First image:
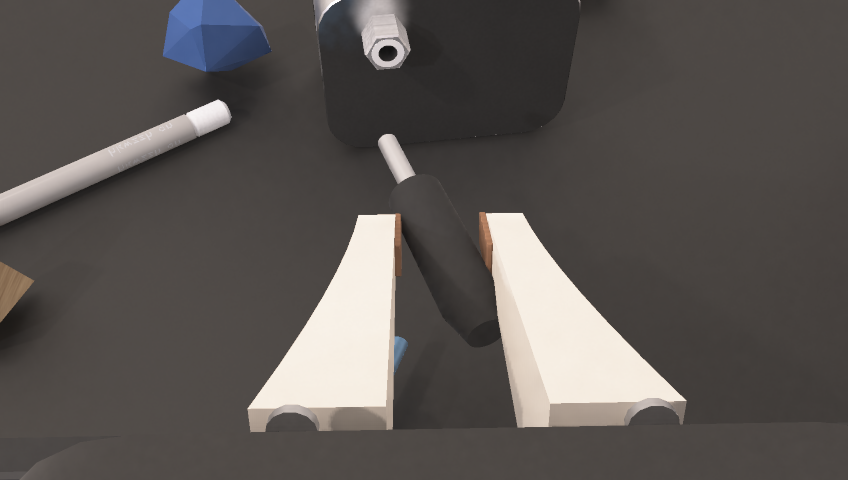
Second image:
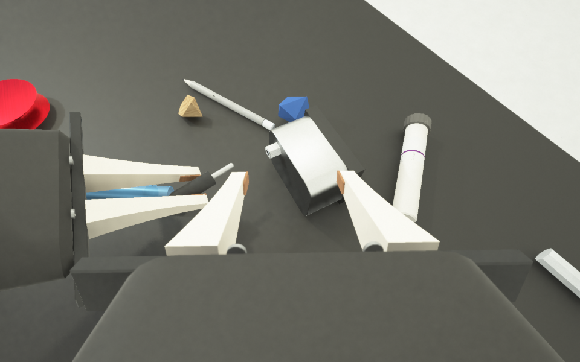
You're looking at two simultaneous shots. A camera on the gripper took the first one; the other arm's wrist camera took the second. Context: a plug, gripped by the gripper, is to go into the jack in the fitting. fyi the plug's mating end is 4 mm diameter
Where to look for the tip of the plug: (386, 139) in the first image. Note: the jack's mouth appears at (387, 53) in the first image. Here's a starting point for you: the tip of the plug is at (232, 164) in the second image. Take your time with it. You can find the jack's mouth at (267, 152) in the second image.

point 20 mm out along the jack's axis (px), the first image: (398, 109)
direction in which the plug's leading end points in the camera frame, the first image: [-0.35, -0.69, 0.63]
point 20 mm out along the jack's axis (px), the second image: (243, 163)
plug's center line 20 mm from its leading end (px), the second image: (209, 179)
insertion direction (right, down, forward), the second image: [0.88, -0.40, 0.25]
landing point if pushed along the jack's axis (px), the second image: (265, 151)
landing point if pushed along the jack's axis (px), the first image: (372, 63)
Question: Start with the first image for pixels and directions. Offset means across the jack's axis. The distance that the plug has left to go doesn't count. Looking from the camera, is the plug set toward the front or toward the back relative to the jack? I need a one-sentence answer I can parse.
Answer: It is set toward the back.
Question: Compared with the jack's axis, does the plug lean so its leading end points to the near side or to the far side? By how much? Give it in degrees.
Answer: 1° to the far side
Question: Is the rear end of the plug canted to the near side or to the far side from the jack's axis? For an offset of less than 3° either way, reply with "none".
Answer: none
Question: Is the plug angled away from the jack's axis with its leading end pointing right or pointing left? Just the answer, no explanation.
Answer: left
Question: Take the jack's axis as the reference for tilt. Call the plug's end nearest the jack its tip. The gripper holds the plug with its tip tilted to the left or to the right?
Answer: The tip is tilted to the left.
